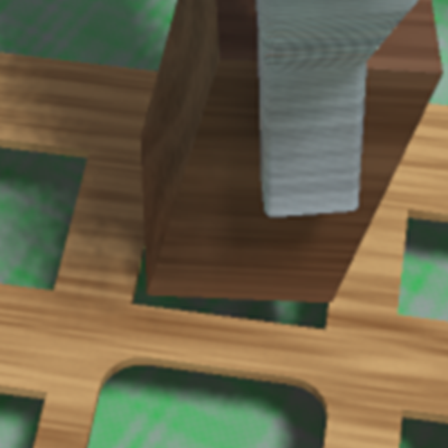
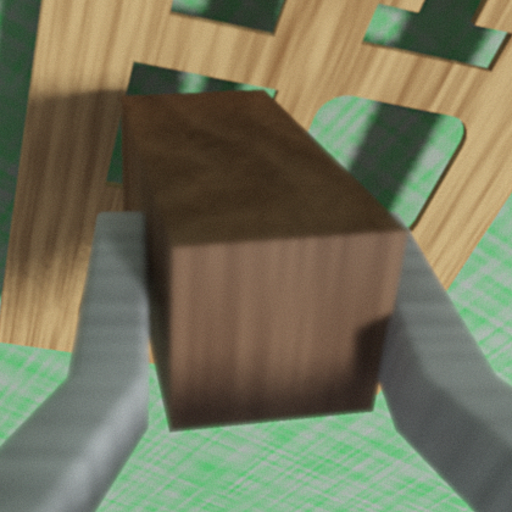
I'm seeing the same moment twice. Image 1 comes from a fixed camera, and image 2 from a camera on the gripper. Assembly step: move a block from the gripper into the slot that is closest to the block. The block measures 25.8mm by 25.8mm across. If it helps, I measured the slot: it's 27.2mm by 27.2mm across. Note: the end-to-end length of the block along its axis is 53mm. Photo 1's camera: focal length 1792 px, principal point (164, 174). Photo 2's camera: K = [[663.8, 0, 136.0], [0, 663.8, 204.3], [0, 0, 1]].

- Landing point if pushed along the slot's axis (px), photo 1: (233, 242)
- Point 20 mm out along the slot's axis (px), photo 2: (196, 200)
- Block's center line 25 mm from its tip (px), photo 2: (223, 222)

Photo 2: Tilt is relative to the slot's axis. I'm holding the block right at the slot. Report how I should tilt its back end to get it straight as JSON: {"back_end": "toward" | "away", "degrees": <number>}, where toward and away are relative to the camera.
{"back_end": "away", "degrees": 8}
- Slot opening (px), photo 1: (241, 239)

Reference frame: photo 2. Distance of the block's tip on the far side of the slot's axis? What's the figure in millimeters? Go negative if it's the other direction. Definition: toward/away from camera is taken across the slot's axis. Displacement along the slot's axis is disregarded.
1

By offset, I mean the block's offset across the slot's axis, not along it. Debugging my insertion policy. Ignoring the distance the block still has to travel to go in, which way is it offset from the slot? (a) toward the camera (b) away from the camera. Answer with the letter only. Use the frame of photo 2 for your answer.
b
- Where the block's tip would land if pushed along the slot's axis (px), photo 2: (189, 145)
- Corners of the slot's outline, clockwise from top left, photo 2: (133, 61), (279, 90), (234, 208), (104, 185)

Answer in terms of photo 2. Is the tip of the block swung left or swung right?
It's swung left.

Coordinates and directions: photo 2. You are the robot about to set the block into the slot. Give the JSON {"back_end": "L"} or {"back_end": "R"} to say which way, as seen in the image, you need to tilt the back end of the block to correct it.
{"back_end": "L"}
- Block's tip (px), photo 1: (234, 219)
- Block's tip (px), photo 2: (191, 159)
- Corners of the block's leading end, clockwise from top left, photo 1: (140, 138), (315, 148), (332, 303), (146, 295)

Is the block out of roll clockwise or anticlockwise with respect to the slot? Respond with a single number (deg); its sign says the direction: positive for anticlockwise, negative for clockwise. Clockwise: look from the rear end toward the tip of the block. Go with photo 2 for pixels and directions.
12

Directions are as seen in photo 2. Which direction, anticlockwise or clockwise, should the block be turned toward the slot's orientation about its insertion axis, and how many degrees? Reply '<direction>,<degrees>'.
clockwise,12
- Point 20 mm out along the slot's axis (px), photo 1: (245, 149)
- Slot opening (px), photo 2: (187, 140)

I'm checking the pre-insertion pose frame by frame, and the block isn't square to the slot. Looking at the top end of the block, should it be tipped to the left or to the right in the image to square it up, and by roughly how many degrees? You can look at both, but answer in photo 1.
To the left, about 10°
